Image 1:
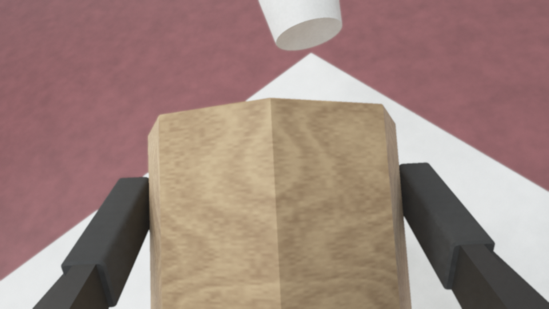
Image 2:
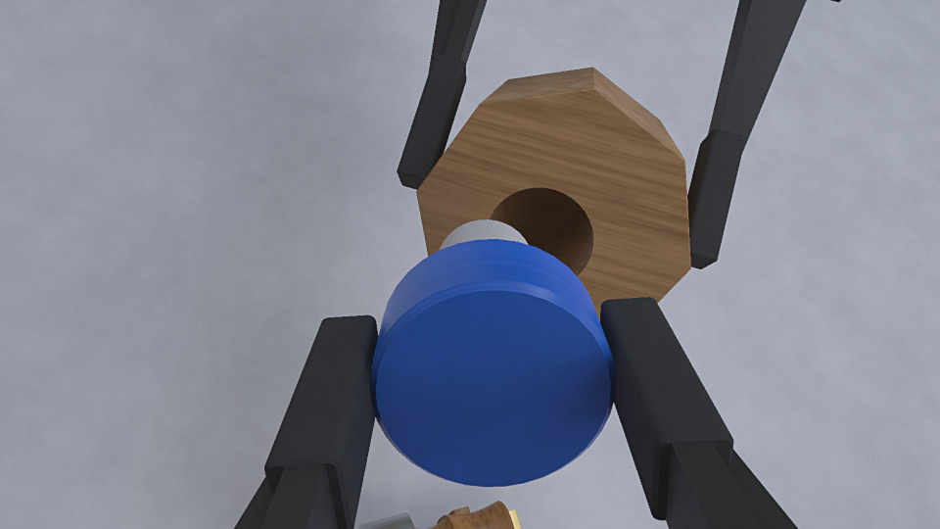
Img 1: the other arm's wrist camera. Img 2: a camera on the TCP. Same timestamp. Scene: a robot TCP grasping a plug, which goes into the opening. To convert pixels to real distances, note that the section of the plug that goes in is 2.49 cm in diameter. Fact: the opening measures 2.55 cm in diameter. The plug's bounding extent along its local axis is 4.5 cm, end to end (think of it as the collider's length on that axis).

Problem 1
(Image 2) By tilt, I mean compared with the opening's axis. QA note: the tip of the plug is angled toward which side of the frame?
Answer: Left
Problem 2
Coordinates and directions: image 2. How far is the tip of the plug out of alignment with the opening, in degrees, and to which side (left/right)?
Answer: 10 degrees, left
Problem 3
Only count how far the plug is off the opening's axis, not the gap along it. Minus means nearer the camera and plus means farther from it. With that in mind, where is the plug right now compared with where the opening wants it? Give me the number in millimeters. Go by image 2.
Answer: -0.8 mm
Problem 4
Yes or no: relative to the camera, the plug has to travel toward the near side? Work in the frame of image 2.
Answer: No
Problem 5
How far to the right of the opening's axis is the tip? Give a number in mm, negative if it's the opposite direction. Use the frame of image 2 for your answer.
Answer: -9.6
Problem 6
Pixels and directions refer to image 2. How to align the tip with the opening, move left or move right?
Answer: Right
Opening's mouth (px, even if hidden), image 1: (279, 130)
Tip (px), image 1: (308, 35)
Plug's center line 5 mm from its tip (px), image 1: (304, 18)
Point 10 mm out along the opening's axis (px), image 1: (278, 95)
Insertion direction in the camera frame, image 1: [0.05, 0.99, -0.11]
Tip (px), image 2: (484, 264)
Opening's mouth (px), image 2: (538, 240)
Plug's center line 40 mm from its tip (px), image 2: (492, 375)
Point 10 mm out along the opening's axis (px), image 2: (535, 254)
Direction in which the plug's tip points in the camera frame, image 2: [-0.01, -0.41, 0.91]
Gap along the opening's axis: 26.7 mm
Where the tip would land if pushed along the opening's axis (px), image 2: (500, 225)
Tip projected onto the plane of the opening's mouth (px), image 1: (314, 128)
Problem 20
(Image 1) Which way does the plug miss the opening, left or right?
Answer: right
